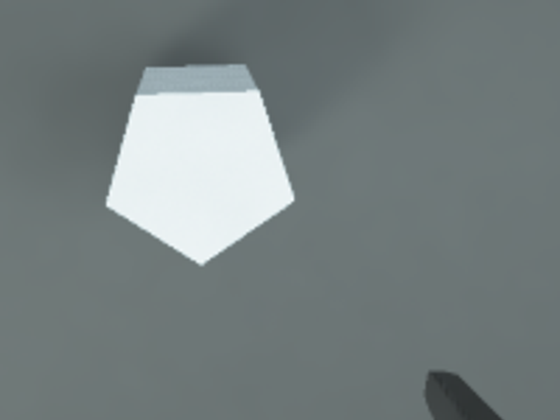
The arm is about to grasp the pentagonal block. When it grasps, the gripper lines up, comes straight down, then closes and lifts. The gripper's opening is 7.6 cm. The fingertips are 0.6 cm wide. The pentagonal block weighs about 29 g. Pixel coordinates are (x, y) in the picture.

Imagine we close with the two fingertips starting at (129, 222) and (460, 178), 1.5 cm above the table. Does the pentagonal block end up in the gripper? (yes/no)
no
